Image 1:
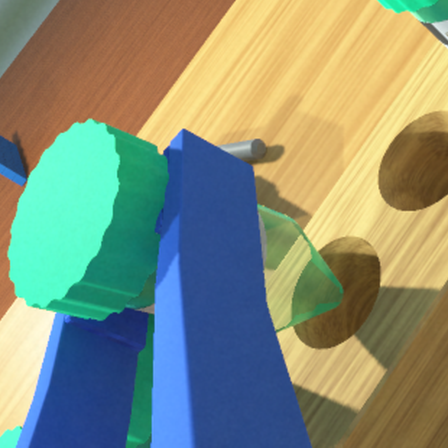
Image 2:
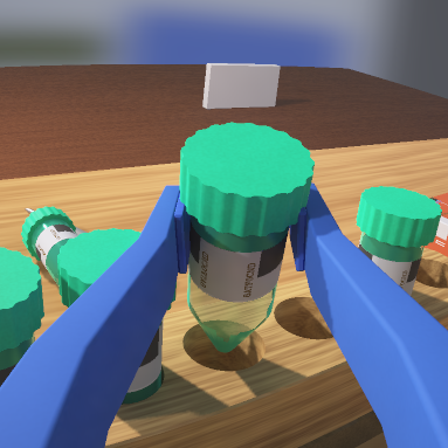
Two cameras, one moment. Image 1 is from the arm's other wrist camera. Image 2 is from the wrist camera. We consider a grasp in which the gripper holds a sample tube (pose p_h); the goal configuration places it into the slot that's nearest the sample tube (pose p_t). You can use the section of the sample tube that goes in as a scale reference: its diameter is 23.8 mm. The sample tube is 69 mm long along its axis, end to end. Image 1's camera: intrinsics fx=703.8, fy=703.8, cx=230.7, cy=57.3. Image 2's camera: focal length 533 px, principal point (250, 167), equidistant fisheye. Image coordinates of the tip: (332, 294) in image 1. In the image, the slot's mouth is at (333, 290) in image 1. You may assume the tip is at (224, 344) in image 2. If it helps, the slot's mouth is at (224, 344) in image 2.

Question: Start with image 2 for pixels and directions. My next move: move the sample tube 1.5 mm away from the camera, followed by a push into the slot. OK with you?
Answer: No. Swing the sample tube's tail end 15 deg away from the camera, pivoting on its tip. Then make that move, and guide it straight in.
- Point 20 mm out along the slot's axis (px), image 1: (269, 247)
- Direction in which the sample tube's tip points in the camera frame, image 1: [0.70, 0.39, 0.59]
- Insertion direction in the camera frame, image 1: [0.72, 0.57, 0.40]
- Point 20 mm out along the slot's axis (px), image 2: (230, 290)
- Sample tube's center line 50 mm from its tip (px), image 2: (240, 220)
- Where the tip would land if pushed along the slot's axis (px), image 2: (224, 347)
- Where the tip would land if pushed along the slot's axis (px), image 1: (334, 296)
